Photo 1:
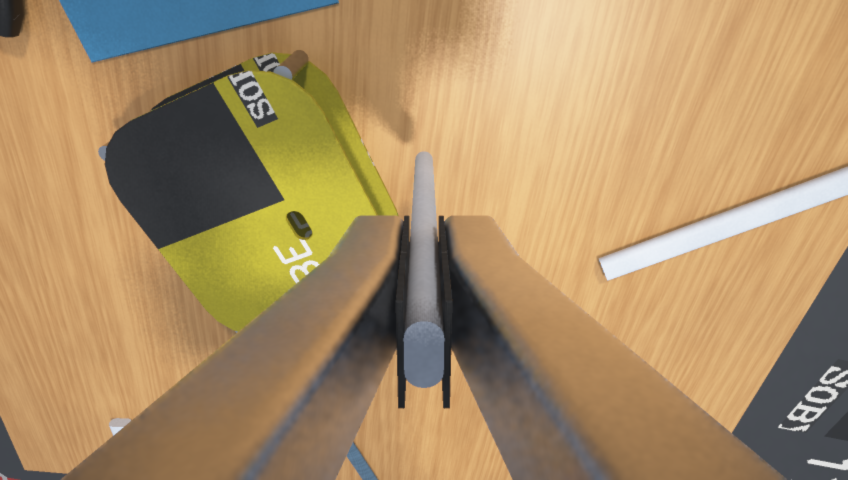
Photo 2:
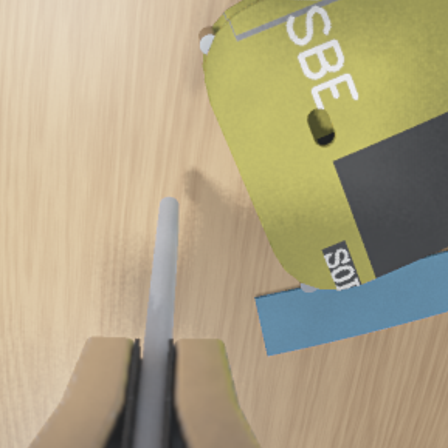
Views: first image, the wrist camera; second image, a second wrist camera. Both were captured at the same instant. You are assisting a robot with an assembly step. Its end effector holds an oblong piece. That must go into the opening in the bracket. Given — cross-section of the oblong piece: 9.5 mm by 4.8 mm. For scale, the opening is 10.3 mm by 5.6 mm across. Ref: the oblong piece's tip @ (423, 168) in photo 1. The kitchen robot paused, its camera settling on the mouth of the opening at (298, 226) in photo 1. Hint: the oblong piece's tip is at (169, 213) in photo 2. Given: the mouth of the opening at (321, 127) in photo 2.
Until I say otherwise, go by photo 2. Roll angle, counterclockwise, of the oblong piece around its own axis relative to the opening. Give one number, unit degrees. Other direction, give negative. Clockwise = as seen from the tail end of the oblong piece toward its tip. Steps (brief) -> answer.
Across its tip, its midline runs from (159, 213) to (179, 213)
Matched to the opening, that would run from (160, 216) to (178, 210)
So it's rolled about 23° clockwise
=> -23
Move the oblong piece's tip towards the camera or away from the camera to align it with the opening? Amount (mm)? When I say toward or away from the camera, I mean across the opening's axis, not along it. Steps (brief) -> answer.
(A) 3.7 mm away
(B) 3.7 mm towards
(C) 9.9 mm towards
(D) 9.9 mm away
Photo 2: tip at (169, 213), opening at (321, 127)
Photo 1: tip at (423, 168), opening at (298, 226)
Let g be the gap along the axis, d the offset away from photo 2's camera, and s the offset to the right in photo 2
s ≈ -41.8 mm
In photo 2 it looks -6.2 mm out along the axis: 0.3 g + 0.87 d + 0.38 s = -6.2
In photo 1 it looks -28.0 mm out along the axis: 0.54 g - 0.62 d + 0.57 s = -28.0
Solving: g = 3.6 mm, d = 9.9 mm
=> C
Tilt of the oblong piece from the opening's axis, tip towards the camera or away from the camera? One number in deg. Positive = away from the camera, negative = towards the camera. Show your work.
Tip at (169, 213)
50 mm back along its center line: (158, 342)
If it were straight, that would be at (162, 310)
The difference has a component of 32.0 px away from the camera
At about 4.76 px/mm, that's 32.0 / 4.76 = 6.7 mm
Its tail end leans asin(6.7 / 50) = 8° that way, so its tip points towards the camera
=> -8
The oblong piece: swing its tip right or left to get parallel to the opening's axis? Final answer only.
Left
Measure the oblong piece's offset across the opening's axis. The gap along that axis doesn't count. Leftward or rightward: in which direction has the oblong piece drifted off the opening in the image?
Leftward
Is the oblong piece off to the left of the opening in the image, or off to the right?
It's off to the left.
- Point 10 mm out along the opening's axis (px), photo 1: (291, 243)
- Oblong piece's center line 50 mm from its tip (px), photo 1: (423, 238)
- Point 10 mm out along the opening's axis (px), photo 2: (329, 138)
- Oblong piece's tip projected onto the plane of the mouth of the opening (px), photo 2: (169, 208)
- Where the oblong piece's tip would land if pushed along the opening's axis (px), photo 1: (424, 163)
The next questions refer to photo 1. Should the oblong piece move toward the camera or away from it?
away
